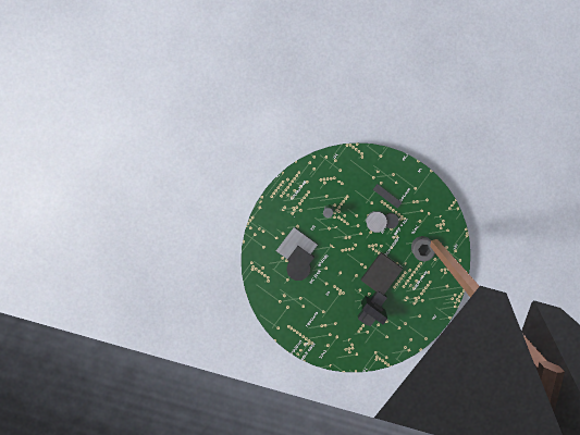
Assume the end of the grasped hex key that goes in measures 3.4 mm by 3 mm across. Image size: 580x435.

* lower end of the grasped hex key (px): (435, 244)
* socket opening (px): (424, 250)
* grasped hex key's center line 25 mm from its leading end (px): (453, 265)
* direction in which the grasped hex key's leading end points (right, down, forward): [-0.10, 0.00, 1.00]
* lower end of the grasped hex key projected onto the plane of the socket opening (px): (429, 237)
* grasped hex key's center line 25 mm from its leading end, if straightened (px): (452, 263)
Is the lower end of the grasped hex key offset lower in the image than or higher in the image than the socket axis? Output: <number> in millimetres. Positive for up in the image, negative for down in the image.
4.1
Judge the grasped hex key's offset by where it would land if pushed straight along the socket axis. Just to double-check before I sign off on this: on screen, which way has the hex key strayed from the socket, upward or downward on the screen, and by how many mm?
Upward, 4.1 mm
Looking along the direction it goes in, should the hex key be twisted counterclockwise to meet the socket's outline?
No.
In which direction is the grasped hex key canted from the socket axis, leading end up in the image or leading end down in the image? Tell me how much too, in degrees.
1° up
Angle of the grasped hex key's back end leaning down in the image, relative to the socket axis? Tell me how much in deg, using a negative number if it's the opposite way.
1
